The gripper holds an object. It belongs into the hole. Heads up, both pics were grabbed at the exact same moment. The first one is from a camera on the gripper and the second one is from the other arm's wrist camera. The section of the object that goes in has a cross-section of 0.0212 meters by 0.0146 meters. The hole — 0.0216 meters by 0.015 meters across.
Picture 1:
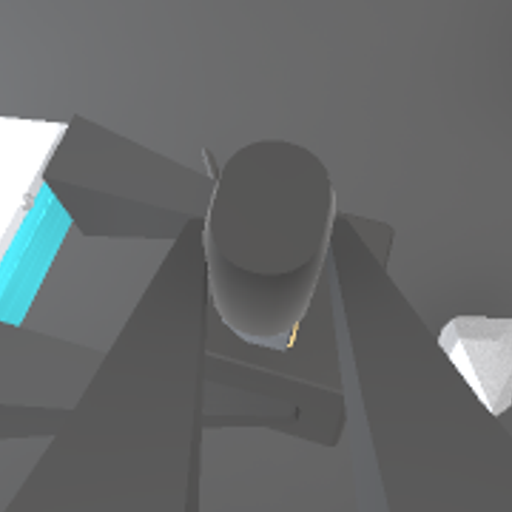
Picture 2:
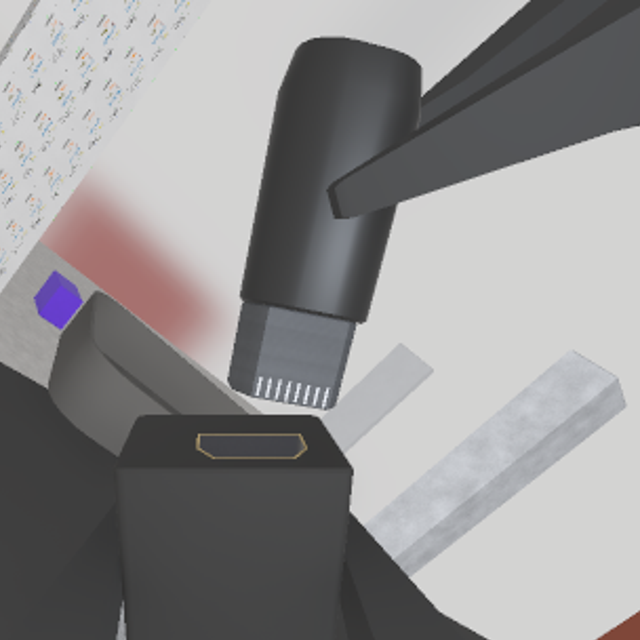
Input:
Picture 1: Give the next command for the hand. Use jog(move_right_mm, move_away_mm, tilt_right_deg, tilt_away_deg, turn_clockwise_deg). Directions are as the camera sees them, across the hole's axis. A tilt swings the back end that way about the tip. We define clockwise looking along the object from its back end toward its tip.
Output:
jog(1.7, 5.5, -1, 11, 3)
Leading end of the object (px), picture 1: (263, 296)
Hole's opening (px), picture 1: (271, 293)
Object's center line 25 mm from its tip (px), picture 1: (266, 263)
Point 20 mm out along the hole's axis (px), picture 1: (272, 252)
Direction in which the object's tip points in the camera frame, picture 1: [0.01, 0.35, 0.94]
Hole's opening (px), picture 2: (251, 445)
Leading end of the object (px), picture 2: (282, 397)
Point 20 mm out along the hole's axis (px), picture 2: (254, 346)
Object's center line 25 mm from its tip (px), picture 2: (312, 263)
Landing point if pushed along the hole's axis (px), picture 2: (279, 446)
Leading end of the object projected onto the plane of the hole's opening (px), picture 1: (263, 315)
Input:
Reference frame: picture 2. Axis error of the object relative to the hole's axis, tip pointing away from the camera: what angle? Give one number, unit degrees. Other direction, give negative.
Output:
-5
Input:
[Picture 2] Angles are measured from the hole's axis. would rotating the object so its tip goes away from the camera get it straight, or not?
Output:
yes
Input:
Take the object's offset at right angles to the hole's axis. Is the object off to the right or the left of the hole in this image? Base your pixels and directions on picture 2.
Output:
The right
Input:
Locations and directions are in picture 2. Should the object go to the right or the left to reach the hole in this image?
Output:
The left
